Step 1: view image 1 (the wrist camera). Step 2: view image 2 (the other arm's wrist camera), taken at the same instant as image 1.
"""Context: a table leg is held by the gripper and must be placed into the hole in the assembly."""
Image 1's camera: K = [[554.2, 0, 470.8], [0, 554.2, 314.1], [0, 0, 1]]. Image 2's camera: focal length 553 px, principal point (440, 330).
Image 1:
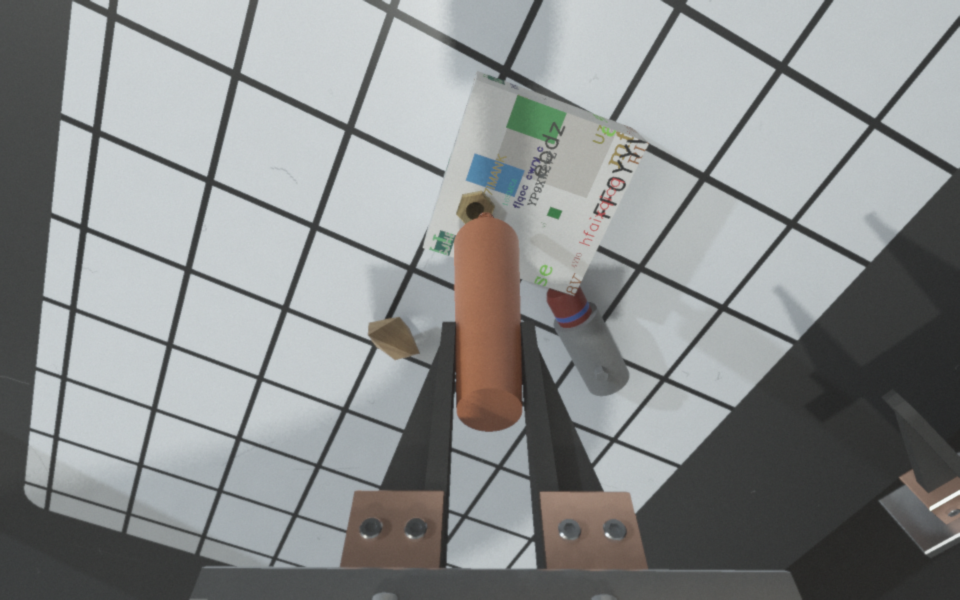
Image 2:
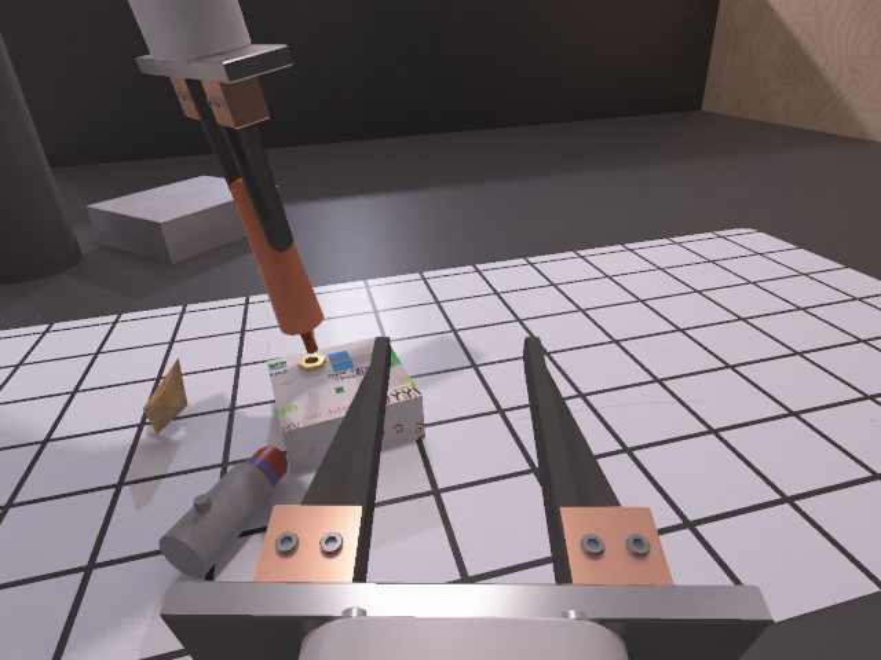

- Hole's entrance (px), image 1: (475, 211)
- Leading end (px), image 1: (486, 219)
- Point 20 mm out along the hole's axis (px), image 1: (474, 231)
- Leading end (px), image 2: (312, 350)
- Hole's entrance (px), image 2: (311, 360)
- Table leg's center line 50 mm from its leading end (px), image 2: (279, 263)
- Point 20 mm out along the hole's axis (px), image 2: (305, 326)
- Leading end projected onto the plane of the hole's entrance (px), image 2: (315, 363)
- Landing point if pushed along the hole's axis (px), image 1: (486, 211)
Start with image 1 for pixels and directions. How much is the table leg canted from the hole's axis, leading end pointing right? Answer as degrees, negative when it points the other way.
-0.7
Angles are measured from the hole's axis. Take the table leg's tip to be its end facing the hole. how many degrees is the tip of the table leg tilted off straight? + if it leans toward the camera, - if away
+9.5°
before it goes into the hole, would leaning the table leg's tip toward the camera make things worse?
yes
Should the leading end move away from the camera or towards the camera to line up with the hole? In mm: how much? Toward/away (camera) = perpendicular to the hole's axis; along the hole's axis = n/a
Towards, 0.1 mm
